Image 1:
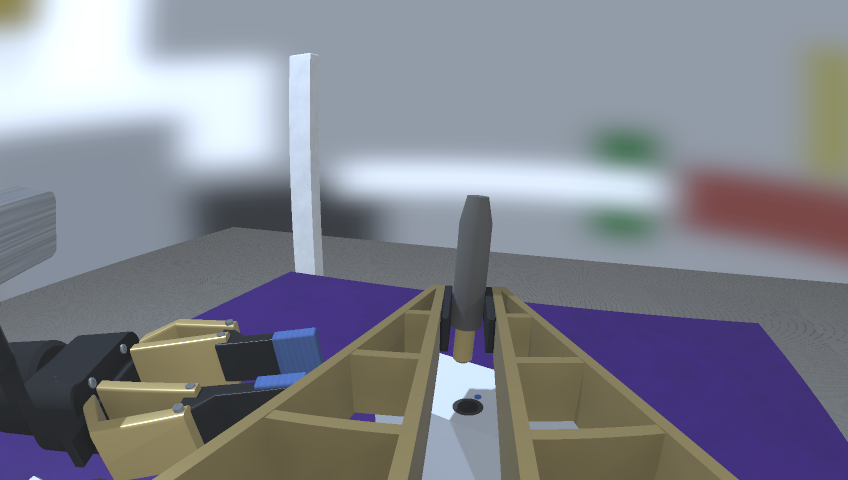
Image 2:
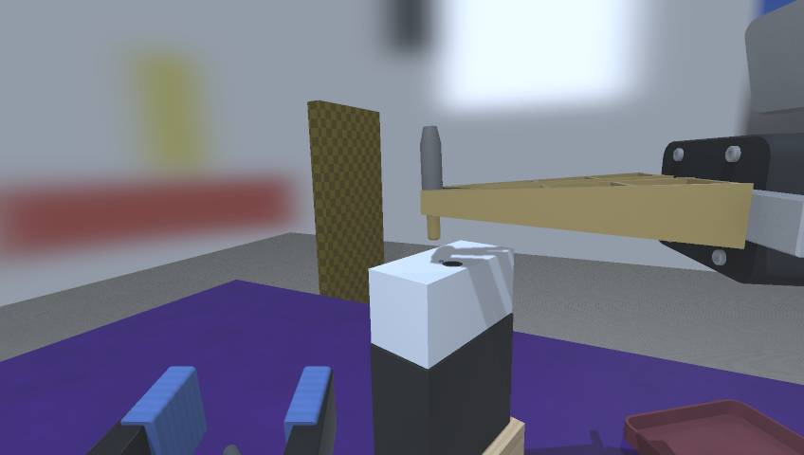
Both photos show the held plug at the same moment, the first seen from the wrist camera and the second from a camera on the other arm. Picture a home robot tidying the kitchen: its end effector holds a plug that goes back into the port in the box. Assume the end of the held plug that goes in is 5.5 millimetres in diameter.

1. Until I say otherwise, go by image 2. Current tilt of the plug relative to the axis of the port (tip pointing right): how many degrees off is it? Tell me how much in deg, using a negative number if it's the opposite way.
+2
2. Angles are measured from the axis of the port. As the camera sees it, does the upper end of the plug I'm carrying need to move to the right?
Yes
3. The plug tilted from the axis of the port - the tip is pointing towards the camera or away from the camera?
towards
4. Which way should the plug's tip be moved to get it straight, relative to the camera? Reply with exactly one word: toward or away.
away
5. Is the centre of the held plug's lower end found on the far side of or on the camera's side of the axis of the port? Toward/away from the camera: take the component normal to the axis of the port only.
camera's side
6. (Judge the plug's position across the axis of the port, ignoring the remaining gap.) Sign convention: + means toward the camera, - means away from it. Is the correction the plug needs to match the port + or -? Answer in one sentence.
The correction is -.
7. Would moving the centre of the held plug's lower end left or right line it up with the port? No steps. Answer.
right
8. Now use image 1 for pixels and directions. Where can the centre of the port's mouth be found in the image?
(467, 406)
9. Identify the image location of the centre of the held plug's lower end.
(462, 360)
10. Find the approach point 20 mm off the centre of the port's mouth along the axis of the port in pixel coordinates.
(471, 344)
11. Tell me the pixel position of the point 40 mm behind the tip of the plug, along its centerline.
(476, 221)
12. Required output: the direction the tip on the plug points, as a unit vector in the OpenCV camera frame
[-0.07, 0.98, 0.20]
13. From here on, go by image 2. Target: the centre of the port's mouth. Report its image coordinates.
(452, 263)
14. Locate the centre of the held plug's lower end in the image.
(434, 239)
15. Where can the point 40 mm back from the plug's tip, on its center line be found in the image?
(430, 143)
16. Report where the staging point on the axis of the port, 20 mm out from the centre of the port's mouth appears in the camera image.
(452, 218)
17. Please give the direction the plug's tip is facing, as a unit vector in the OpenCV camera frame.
[0.05, 0.99, 0.11]
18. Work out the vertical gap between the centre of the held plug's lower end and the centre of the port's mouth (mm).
11 mm
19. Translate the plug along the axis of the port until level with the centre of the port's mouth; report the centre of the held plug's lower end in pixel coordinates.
(434, 264)
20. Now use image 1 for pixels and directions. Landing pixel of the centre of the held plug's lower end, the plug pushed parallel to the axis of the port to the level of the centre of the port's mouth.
(460, 392)
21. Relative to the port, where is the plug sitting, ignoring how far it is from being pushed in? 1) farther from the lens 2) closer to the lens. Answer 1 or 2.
1
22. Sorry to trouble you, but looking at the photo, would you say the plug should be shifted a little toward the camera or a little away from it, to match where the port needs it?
toward
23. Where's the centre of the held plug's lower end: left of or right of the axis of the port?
left
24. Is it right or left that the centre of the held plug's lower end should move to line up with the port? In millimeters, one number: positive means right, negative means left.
+2
